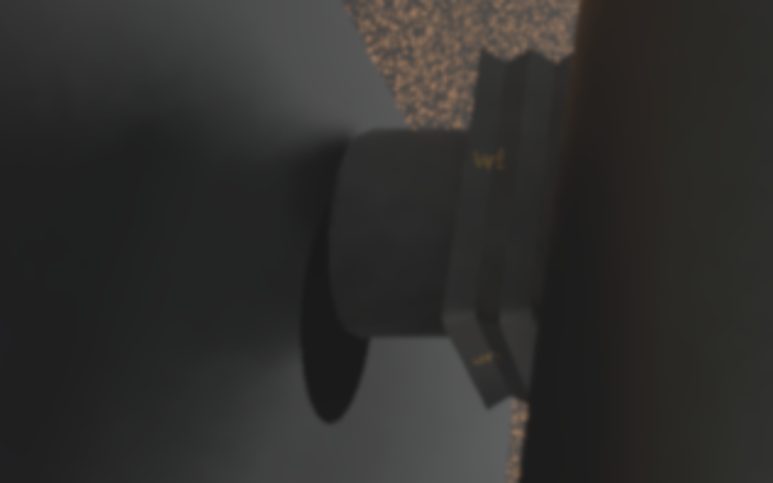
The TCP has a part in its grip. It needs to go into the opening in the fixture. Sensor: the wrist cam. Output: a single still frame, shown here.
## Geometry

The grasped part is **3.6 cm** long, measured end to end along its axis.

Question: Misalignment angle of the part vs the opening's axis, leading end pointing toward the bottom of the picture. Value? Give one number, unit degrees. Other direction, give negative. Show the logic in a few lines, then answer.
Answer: Leading end at [360, 231]
10 mm back along its center line: [530, 231]
If it were straight, that would be at [530, 230]
The difference has a component of 1.3 px toward the bottom of the picture
At about 16.95 px/mm, that's 1.3 / 16.95 = 0.1 mm
Its rear end leans asin(0.1 / 10) = 1° that way, so its leading end points toward the top of the picture
Answer: -1

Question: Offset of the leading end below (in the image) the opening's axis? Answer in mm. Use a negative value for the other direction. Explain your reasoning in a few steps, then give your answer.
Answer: Leading end at [360, 231], opening at [340, 306]
Gap along the axis ≈ 0.3 mm
Pushed straight in, it lands at [355, 231]
Its miss has a component of 74.8 px toward the top of the picture
Scale that way ≈ 17.5 px/mm
Offset = 74.8 / 17.5 = 4.3 mm
Answer: -4.3

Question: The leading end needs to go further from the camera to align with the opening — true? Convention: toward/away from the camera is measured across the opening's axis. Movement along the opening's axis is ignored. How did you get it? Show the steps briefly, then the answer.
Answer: Leading end at [360, 231], opening at [340, 306]
Gap along the axis ≈ 0.3 mm
Pushed straight in, it lands at [355, 231]
Its miss has a component of 10.8 px further from the camera
Scale that way ≈ 5.48 px/mm
Offset = 10.8 / 5.48 = 2.0 mm
Answer: no

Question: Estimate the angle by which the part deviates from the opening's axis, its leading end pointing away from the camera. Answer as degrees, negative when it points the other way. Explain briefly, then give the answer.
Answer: Leading end at [360, 231]
10 mm back along its center line: [530, 231]
If it were straight, that would be at [530, 230]
The difference has a component of 0.6 px further from the camera
At about 2.98 px/mm, that's 0.6 / 2.98 = 0.2 mm
Its rear end leans asin(0.2 / 10) = 1° that way, so its leading end points nearer to the camera
Answer: -1

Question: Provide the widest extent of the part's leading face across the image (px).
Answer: 199

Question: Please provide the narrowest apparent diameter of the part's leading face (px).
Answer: 57

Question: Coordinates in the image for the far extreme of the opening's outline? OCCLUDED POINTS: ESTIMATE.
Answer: [374, 303]
